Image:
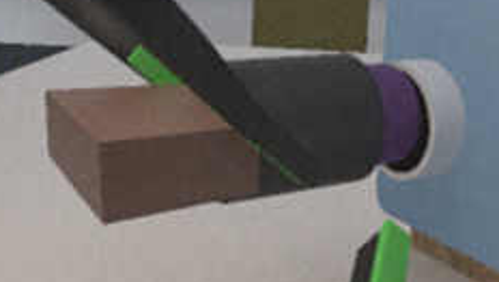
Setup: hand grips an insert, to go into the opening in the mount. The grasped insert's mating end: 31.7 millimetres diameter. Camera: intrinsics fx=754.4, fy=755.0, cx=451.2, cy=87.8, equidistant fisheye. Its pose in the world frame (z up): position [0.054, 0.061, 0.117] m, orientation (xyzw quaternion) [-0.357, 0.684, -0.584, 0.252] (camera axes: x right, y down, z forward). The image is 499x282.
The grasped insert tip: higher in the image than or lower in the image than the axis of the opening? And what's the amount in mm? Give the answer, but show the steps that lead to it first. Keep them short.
Tip at (389, 112), opening at (395, 121)
Gap along the axis ≈ 1.4 mm
Pushed straight in, it lands at (393, 112)
Its miss has a component of 9.2 px toward the top of the picture
Scale that way ≈ 3.15 px/mm
Offset = 9.2 / 3.15 = 2.9 mm
Answer: 2.9 mm higher

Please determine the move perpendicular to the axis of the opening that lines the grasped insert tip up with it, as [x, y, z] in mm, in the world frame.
[-1.5, -0.1, -2.6]

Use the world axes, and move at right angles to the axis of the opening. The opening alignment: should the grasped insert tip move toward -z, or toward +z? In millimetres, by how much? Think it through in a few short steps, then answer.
Move toward the bottom of the picture ≈ 2.9 mm, along [-0.29, -0.02, -0.96]
Move further from the camera ≈ -0.7 mm, along [0.95, 0.06, -0.29]
z: 2.9 × -0.96 + -0.7 × -0.29 = -2.6 mm
Answer: 2.6 mm -z

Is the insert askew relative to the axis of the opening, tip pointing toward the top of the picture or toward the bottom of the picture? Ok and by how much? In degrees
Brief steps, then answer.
Tip at (389, 112)
50 mm back along its center line: (248, 129)
If it were straight, that would be at (248, 129)
The difference has a component of 0.0 px toward the top of the picture
At about 3.58 px/mm, that's 0.0 / 3.58 = 0.0 mm
Its tail end leans asin(0.0 / 50) = 0° that way
Answer: 0°

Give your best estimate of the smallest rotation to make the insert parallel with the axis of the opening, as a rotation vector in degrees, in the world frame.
[0, 0, 0]

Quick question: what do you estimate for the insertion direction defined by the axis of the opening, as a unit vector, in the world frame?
[0.06, -1.00, 0.00]
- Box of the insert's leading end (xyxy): [362, 65, 420, 159]
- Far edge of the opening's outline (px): (366, 124)
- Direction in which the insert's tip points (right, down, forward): [0.74, -0.07, 0.67]
